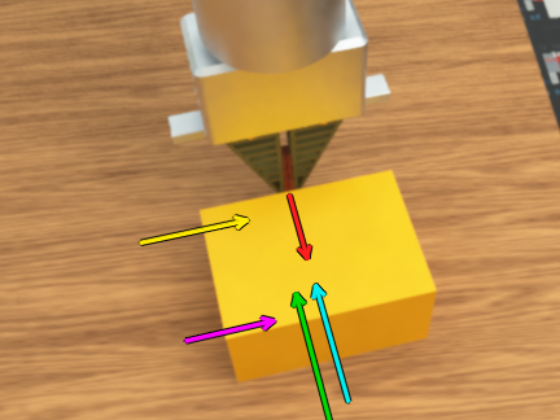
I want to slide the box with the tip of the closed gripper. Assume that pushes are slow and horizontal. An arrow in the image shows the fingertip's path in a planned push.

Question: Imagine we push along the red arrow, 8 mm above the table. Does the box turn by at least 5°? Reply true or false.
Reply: false

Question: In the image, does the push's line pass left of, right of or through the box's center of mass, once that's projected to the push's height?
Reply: Through it

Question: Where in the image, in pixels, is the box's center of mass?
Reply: [315, 275]

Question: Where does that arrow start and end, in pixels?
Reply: From [289, 195] to [307, 257]
